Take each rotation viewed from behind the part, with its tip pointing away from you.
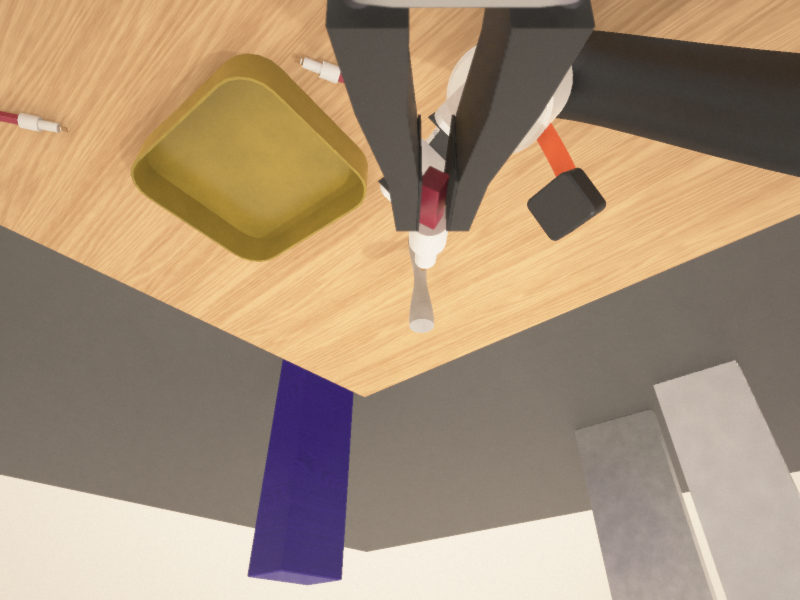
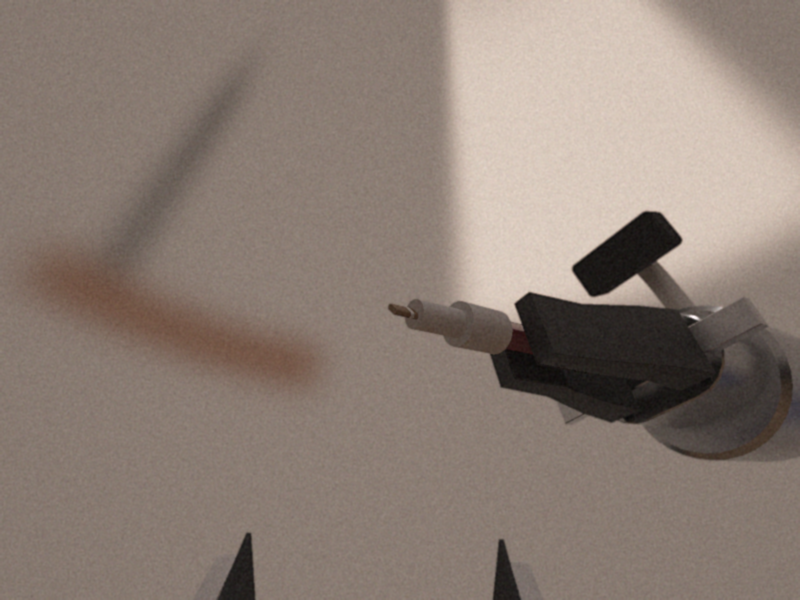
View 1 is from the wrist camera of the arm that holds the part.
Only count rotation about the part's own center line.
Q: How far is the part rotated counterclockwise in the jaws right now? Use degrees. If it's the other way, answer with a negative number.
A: -31
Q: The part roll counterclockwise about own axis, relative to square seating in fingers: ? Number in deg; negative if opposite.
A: -31
